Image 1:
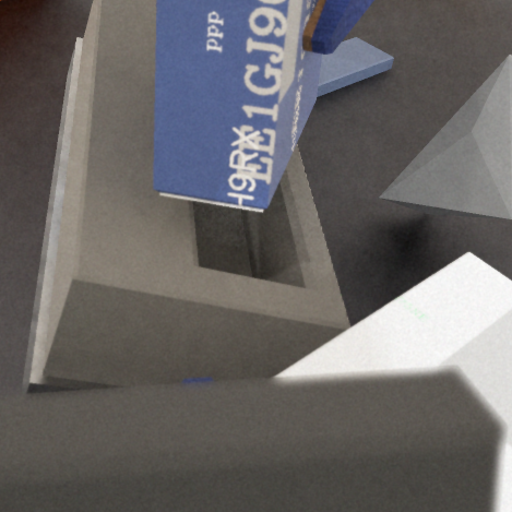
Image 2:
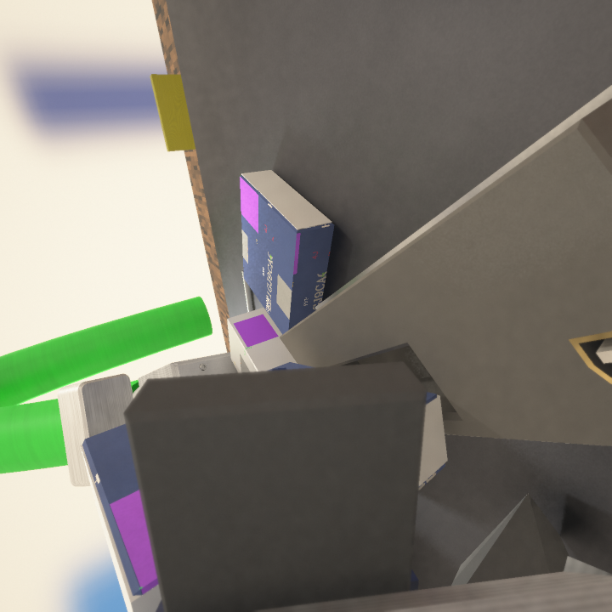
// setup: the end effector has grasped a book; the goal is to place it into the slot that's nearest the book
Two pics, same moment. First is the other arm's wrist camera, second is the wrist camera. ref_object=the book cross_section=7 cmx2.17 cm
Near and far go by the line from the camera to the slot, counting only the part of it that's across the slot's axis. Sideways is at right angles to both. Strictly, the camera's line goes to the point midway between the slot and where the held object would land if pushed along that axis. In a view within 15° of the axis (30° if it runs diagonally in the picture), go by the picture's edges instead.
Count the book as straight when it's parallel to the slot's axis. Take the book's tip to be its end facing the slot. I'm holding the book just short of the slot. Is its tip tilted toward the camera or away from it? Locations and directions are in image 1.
Toward the camera.
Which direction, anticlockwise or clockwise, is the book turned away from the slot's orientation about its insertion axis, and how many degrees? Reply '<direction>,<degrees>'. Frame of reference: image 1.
clockwise,21.5
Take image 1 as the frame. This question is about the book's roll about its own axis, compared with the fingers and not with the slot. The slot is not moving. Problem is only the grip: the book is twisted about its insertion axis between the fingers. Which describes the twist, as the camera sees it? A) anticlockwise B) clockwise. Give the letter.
A
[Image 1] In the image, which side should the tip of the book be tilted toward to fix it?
Left
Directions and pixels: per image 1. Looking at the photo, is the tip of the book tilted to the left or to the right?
To the right.
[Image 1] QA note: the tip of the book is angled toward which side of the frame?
Right
